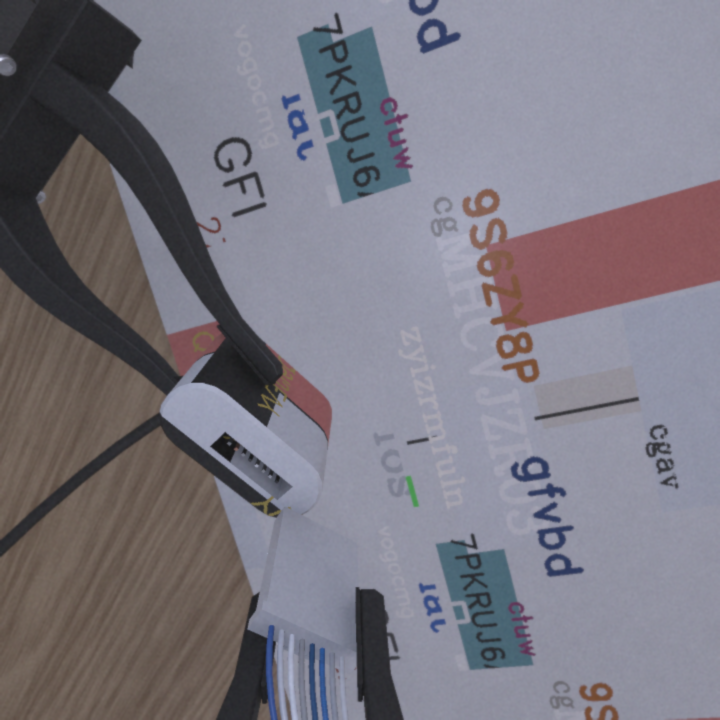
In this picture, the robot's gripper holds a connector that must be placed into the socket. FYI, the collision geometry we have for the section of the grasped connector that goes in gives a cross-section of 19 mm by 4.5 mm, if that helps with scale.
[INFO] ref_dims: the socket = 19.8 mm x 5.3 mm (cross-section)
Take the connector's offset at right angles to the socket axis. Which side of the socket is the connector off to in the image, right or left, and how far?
Right, 17 mm
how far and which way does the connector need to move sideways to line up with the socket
17 mm left
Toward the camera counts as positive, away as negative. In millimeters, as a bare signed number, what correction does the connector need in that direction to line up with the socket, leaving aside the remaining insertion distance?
11
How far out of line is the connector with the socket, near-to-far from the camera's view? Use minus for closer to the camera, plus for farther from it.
+11 mm
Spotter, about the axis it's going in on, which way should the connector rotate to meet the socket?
Clockwise
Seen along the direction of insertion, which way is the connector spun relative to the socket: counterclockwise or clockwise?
It's spun counterclockwise.
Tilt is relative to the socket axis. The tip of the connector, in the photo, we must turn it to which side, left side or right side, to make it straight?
right
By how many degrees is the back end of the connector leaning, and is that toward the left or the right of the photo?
2°, toward the right.
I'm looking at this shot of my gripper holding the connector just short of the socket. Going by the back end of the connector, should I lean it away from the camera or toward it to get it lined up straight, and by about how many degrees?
Away from the camera, 3°
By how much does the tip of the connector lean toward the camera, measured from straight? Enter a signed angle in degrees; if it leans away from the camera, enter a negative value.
-3°
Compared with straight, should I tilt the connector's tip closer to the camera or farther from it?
Closer to the camera.
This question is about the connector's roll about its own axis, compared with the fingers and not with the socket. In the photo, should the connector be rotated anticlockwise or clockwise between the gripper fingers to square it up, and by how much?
It should be rotated 32° anticlockwise between the fingers.
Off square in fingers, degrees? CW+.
+32°
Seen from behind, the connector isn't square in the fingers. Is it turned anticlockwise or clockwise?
clockwise
